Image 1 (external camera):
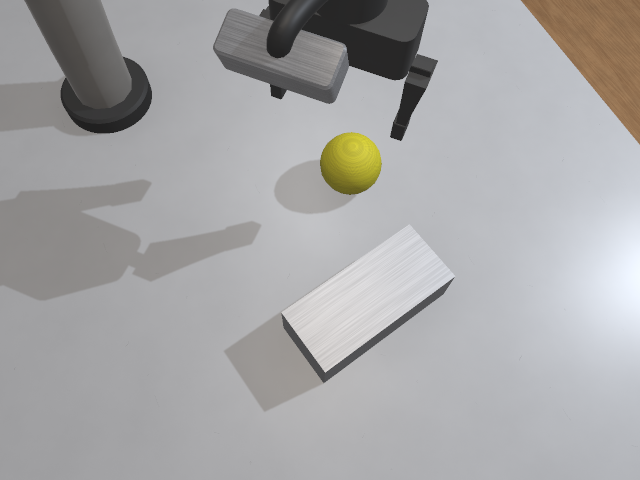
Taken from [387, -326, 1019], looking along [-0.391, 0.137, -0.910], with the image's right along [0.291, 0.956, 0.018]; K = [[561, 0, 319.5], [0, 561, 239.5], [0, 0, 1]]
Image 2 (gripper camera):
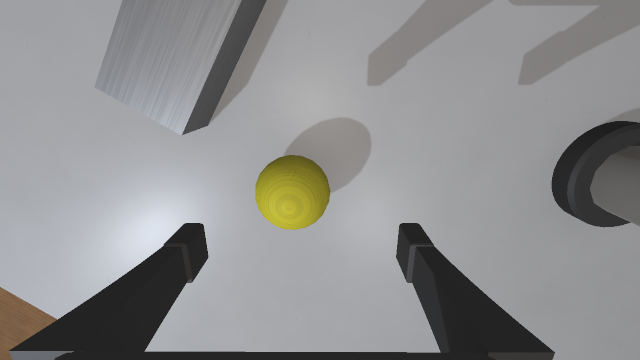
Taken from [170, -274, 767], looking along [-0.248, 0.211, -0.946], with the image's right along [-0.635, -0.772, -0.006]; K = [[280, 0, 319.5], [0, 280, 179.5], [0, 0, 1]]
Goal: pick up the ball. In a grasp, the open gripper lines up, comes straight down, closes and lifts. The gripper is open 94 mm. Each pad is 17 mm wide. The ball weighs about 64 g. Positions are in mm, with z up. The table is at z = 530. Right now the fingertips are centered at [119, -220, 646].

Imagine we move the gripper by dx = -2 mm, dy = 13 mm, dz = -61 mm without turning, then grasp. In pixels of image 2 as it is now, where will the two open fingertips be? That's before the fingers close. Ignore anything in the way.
[228, 207] and [361, 207]

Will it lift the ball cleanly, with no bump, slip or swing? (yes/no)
no
